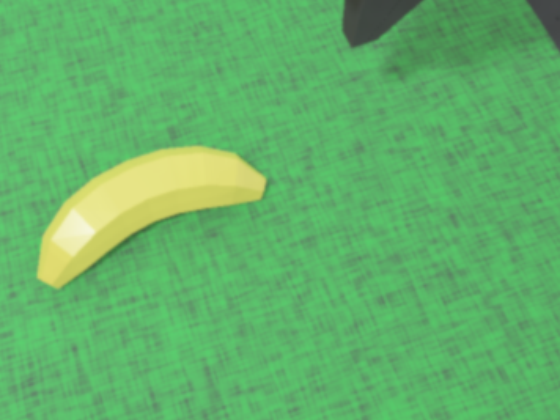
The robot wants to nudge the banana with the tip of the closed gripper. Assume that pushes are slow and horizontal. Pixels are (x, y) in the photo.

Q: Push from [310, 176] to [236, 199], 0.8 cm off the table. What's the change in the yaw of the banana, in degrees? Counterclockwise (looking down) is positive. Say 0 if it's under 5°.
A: 0
